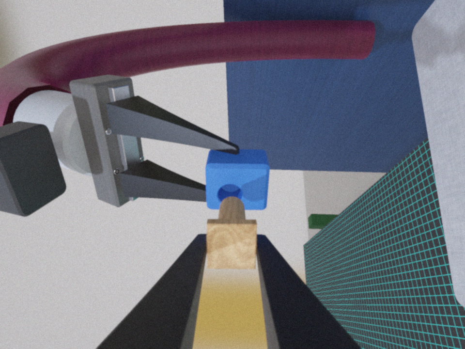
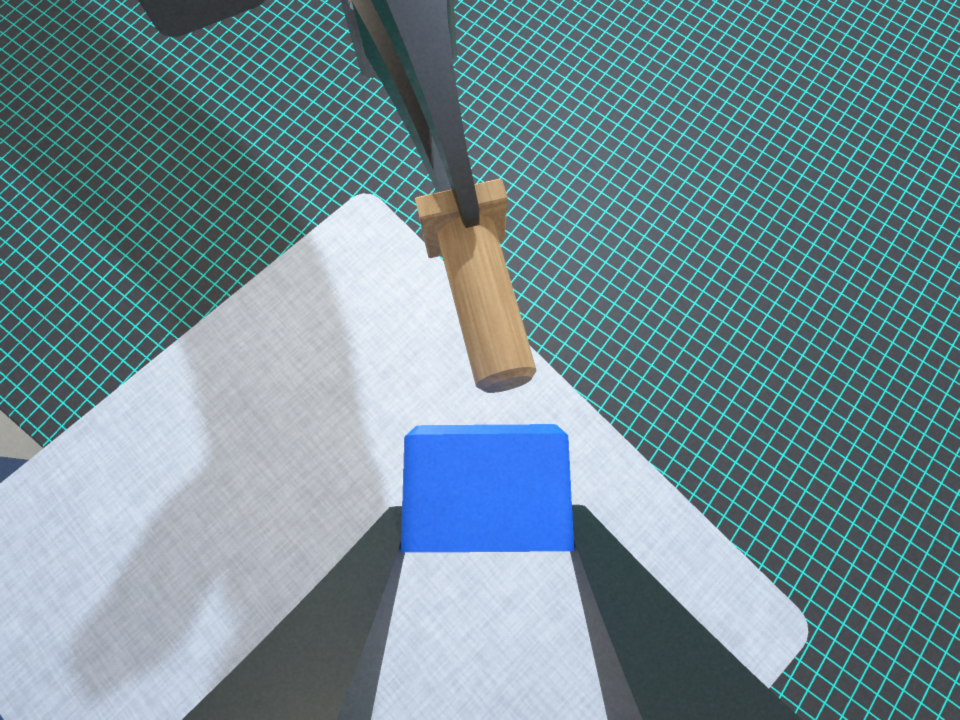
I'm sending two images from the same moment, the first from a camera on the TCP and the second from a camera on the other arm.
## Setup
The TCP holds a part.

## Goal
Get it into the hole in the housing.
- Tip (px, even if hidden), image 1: (232,207)
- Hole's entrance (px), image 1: (230,195)
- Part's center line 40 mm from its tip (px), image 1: (231,239)
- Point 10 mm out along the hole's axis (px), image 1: (229,204)
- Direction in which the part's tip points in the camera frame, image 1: [0.00, -0.24, 0.97]
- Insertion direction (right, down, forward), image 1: [0.01, -0.46, 0.89]
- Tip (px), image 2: (507,384)
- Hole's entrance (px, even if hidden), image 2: (504,434)
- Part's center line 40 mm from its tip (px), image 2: (467,235)
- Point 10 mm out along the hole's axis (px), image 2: (504,391)
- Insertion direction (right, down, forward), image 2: [0.01, 0.96, -0.29]
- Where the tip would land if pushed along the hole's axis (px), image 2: (509,435)
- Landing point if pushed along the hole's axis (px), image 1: (232,196)
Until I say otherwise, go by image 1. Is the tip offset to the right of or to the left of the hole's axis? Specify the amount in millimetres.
Right, 1.4 mm
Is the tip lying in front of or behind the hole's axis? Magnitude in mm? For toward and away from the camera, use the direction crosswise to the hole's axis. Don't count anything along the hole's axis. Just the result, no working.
Behind, 1.0 mm
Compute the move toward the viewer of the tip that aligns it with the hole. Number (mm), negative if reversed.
+1.0
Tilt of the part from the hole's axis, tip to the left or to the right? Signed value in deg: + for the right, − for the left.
0
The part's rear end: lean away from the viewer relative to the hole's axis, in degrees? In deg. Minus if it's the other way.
-14
